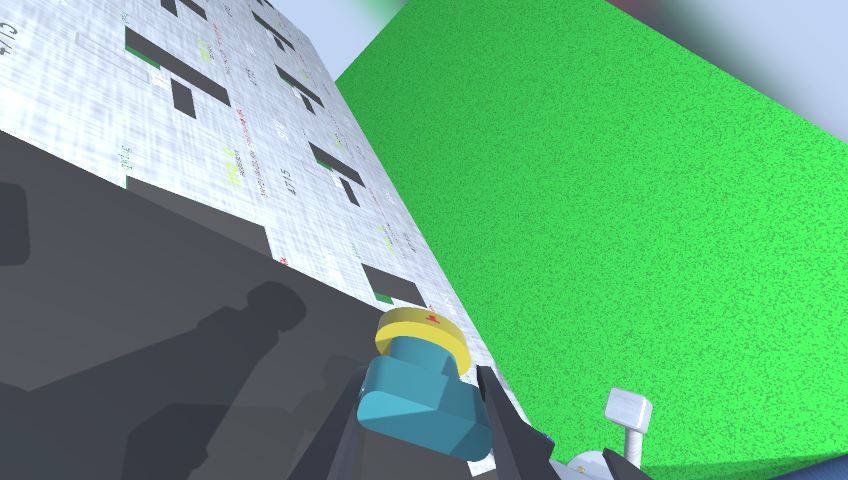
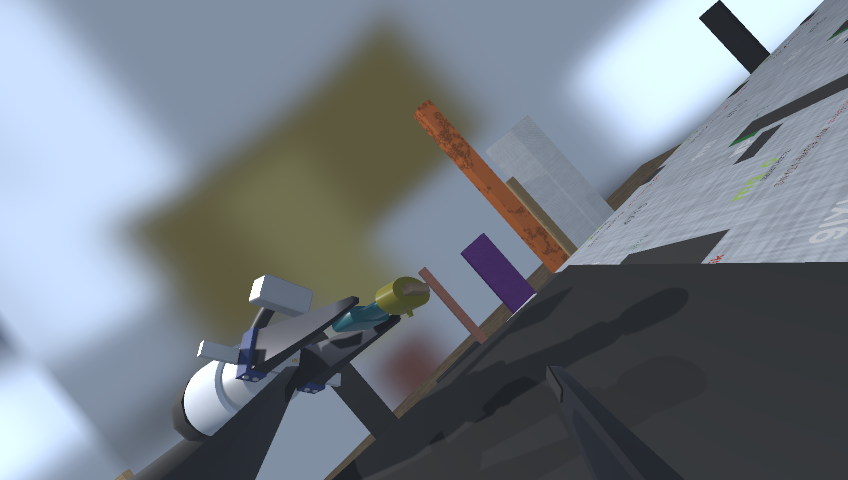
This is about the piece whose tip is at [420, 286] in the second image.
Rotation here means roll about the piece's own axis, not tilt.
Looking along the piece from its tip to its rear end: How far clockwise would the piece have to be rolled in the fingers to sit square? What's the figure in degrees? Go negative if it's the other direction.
21
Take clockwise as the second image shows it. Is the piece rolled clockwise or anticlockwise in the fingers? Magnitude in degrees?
Anticlockwise, 21 deg
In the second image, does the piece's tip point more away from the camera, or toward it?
Toward
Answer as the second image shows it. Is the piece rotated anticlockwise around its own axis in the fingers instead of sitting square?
Yes
